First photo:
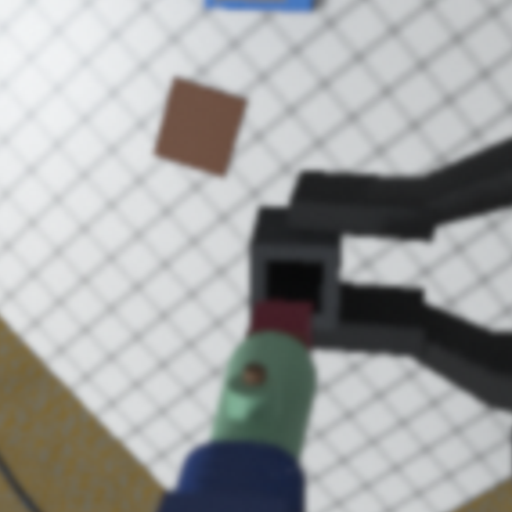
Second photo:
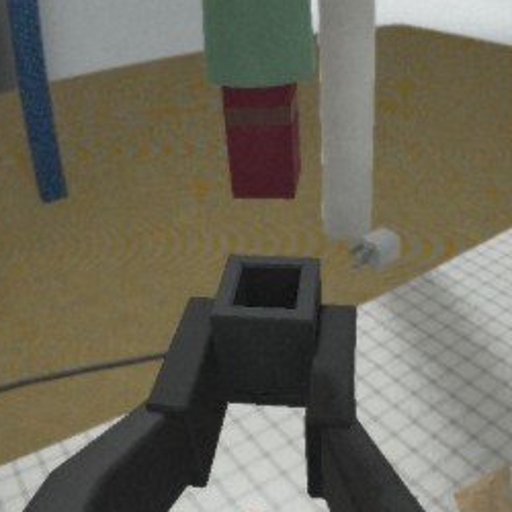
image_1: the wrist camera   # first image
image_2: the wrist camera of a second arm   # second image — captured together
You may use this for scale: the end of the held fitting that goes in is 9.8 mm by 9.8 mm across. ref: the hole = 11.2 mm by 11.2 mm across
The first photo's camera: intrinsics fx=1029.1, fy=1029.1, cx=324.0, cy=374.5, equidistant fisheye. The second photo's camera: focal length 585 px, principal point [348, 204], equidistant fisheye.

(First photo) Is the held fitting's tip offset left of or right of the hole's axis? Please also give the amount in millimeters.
left, 1.1 mm
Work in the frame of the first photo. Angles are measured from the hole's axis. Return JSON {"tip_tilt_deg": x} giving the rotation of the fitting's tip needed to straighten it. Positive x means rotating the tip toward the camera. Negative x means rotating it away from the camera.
{"tip_tilt_deg": -2}
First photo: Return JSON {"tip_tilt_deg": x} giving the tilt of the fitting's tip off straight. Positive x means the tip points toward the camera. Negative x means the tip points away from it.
{"tip_tilt_deg": 2}
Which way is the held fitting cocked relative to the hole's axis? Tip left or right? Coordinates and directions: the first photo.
right
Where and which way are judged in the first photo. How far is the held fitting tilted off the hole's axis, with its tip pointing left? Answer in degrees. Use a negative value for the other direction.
-3
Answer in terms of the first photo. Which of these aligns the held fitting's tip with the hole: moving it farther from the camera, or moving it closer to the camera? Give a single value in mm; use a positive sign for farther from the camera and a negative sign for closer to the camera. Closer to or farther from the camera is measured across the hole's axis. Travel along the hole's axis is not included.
1.1
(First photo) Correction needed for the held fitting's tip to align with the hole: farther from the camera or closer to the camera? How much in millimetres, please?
farther, 1.1 mm
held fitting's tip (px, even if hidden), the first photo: [283, 326]
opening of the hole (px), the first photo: [294, 288]
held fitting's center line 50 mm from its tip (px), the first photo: [245, 490]
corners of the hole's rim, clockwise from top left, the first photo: [266, 260], [324, 262], [322, 315], [265, 313]
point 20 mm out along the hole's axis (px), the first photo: [289, 331]
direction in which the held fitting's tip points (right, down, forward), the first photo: [0.07, -0.48, 0.87]
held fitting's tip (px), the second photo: [268, 185]
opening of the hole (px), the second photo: [267, 284]
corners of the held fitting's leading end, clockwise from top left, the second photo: [245, 172], [299, 172], [293, 199], [234, 198]
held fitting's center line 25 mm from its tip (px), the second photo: [258, 32]
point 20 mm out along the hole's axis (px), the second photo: [260, 189]
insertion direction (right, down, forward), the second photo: [-0.02, 0.85, 0.53]
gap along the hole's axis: 20.2 mm
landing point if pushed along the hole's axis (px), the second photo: [274, 281]
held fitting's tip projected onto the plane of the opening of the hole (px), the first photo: [289, 282]
